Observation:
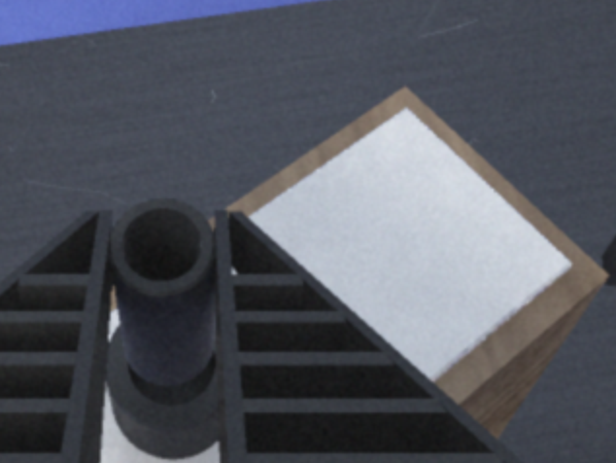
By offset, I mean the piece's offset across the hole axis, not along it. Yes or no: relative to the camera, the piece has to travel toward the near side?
No
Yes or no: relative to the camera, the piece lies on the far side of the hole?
No
